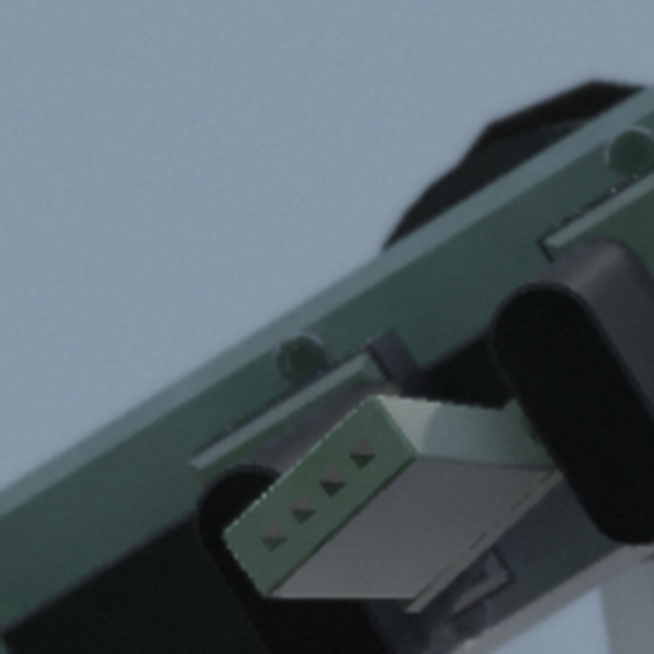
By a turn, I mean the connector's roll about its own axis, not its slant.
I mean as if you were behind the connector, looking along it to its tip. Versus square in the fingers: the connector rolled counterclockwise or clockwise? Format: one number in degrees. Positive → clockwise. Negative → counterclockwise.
8
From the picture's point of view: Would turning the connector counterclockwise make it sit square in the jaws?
no
